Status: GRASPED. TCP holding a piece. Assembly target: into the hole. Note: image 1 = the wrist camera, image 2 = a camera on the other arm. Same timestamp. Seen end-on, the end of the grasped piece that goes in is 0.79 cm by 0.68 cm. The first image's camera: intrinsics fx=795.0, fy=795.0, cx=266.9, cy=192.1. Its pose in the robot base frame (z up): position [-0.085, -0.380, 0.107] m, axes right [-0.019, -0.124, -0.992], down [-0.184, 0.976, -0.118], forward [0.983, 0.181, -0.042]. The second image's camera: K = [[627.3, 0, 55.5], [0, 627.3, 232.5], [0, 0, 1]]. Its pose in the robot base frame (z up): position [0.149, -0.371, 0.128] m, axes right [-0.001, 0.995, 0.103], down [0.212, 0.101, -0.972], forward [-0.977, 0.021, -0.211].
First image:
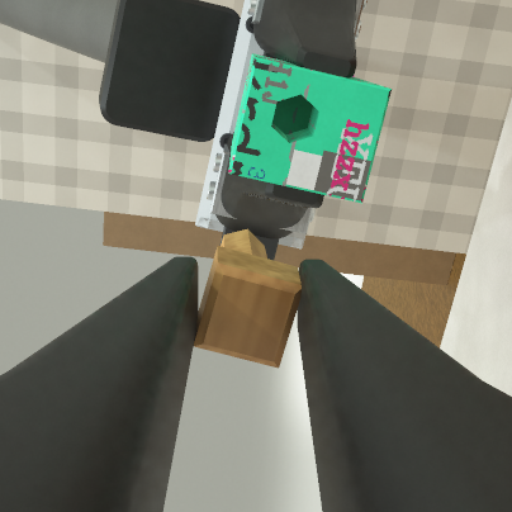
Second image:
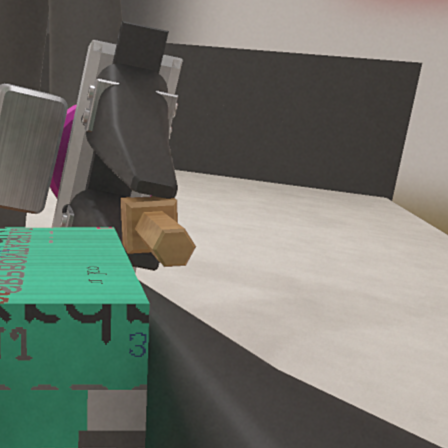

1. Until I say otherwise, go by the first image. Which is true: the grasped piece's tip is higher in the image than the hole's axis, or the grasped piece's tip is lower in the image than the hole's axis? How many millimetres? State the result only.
Lower, 21.1 mm
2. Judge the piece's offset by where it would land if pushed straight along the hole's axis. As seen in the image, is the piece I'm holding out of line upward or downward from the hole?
downward
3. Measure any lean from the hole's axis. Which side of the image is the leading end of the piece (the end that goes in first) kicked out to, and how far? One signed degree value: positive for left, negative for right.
2°
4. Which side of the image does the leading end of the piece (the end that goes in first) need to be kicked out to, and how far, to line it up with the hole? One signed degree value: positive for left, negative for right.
-2°
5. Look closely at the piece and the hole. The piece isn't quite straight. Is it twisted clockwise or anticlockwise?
clockwise
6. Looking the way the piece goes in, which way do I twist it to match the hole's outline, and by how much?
Counterclockwise, 3°
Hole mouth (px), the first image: (295, 118)
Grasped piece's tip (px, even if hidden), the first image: (240, 250)
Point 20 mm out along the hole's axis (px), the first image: (304, 132)
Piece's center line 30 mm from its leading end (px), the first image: (247, 309)
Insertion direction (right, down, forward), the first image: [-0.03, -0.19, 0.98]
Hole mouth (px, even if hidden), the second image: (47, 276)
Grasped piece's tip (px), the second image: (175, 248)
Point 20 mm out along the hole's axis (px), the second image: (48, 249)
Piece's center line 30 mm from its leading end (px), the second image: (147, 222)
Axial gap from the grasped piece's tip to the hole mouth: 3.9 mm
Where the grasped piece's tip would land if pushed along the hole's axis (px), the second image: (179, 253)
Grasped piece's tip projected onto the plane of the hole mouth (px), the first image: (240, 245)
